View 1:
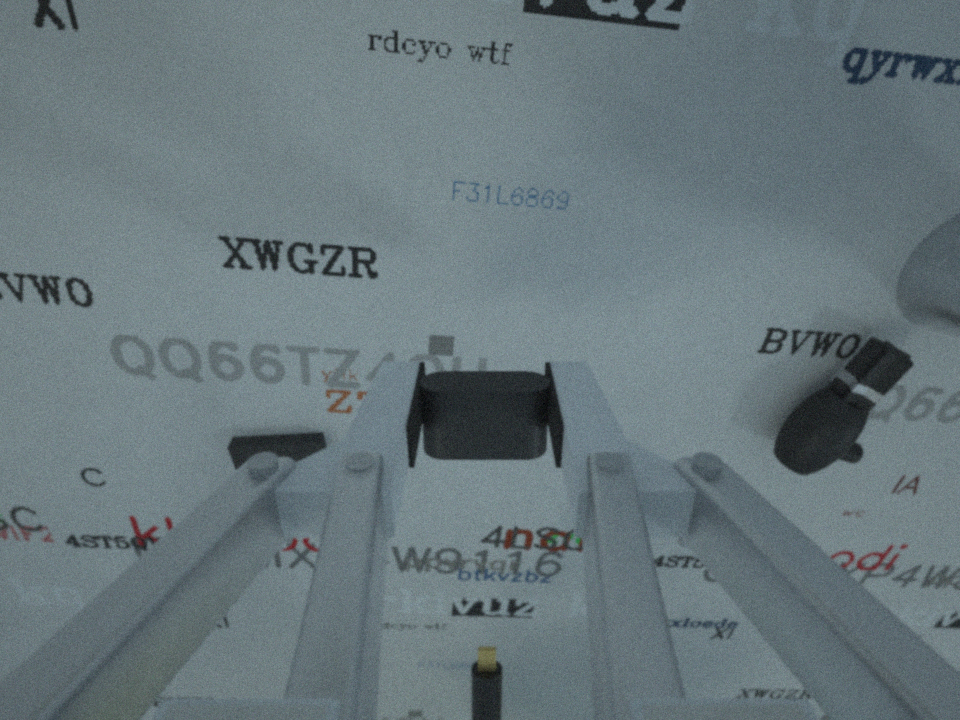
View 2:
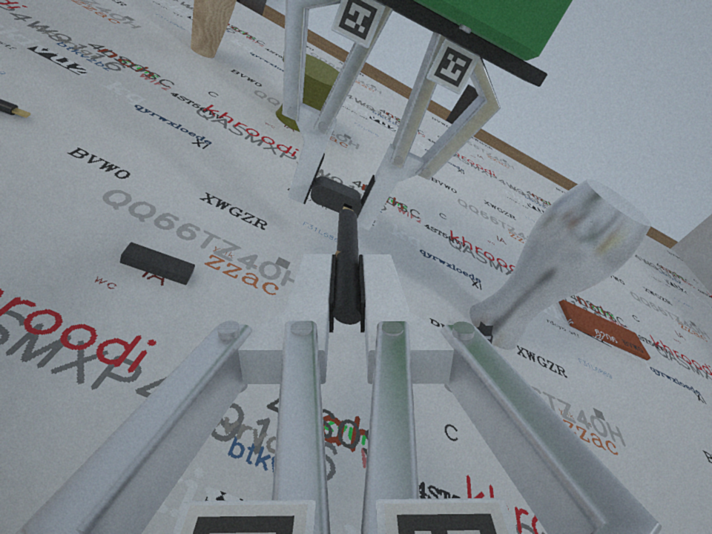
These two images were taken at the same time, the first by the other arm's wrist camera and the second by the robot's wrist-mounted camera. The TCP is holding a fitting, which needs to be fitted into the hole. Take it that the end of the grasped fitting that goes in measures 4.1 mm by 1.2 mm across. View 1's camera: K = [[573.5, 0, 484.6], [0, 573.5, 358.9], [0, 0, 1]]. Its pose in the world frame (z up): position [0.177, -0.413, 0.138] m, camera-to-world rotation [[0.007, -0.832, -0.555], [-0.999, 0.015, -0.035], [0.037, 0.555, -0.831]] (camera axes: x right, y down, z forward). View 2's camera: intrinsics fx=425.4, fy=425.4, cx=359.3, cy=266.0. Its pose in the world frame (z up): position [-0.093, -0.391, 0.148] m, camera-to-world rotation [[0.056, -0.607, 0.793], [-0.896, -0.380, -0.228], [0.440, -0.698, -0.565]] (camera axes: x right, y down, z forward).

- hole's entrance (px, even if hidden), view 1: (513, 448)
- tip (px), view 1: (486, 648)
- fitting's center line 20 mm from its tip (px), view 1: (486, 708)
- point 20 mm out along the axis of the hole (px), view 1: (511, 522)
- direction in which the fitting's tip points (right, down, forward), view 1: [0.00, -0.92, -0.40]
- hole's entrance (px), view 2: (347, 206)
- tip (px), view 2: (348, 209)
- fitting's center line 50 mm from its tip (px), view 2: (347, 272)
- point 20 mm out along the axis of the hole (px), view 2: (347, 221)
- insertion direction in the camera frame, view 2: [-0.02, -0.48, 0.88]
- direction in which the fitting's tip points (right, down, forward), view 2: [-0.02, -0.48, 0.88]
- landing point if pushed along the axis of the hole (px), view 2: (348, 176)
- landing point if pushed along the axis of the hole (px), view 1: (487, 487)

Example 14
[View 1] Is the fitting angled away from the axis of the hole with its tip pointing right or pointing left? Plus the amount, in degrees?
0 degrees

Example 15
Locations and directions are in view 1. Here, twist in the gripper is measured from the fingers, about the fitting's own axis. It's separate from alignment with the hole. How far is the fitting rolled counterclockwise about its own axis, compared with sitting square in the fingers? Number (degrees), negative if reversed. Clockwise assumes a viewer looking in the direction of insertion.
-23

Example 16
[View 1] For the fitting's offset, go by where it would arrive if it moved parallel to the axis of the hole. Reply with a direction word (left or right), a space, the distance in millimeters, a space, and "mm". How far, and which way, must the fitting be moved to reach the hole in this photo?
right 5.2 mm

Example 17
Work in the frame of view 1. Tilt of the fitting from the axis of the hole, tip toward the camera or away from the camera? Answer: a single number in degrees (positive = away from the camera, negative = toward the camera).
0

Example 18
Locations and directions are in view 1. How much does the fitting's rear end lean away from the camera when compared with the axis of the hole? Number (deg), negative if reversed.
0

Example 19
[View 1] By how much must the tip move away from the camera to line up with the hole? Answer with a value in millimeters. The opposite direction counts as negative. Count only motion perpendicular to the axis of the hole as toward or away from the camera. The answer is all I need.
13.9

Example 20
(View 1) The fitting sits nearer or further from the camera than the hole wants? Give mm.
Nearer, 13.9 mm.
